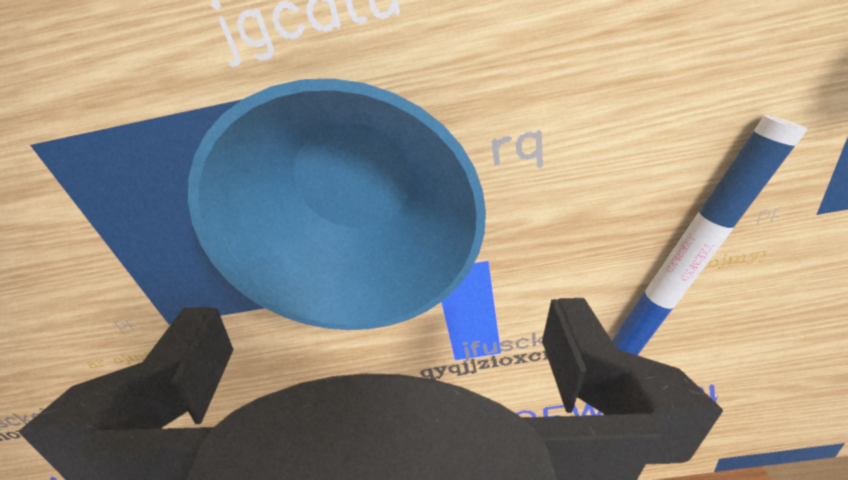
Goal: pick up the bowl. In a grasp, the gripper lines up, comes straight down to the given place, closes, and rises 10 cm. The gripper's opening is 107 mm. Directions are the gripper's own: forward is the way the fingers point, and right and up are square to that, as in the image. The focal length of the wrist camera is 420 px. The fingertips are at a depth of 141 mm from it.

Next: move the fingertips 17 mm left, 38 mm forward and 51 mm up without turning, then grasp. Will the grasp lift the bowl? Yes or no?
Yes

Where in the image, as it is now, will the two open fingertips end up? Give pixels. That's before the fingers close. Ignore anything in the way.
(174, 141) and (490, 135)

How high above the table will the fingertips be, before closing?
37 mm

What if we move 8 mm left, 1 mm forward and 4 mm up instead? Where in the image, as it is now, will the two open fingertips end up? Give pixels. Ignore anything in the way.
(199, 319) and (523, 310)
